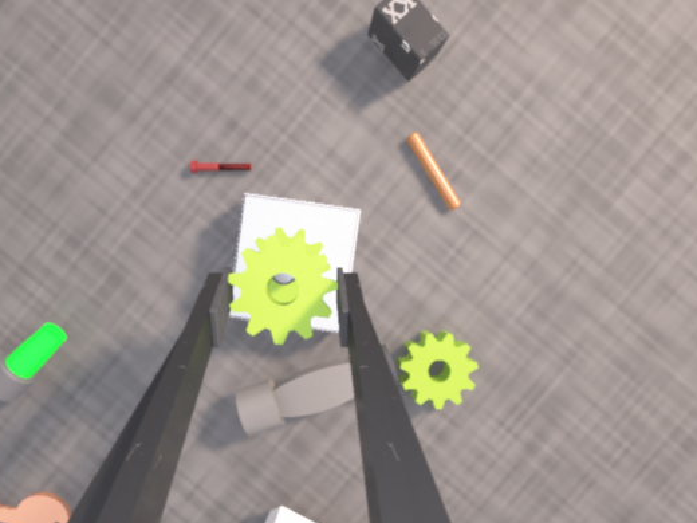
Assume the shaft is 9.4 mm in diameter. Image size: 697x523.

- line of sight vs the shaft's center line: 3.4°
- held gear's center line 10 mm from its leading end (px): (282, 289)
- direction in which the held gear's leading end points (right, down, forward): [0.00, -0.03, 1.00]
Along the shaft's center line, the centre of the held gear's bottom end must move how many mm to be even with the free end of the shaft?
Hard to tell from nearly end-on: roughly 0 to 5 mm. A side view would settle it.
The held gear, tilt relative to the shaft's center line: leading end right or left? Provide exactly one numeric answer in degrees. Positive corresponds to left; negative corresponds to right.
0.1
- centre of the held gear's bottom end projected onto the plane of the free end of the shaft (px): (284, 287)
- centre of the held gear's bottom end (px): (284, 287)
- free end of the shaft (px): (283, 271)
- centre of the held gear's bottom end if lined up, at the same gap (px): (283, 271)
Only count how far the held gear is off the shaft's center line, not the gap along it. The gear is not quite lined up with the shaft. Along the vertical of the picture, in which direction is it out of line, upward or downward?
Downward
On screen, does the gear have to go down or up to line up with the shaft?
Up
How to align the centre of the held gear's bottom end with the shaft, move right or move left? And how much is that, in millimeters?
left, 0.1 mm
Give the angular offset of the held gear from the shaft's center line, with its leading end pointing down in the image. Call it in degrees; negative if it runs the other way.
0.3
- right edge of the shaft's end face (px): (294, 271)
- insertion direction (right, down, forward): [0.00, -0.04, 1.00]
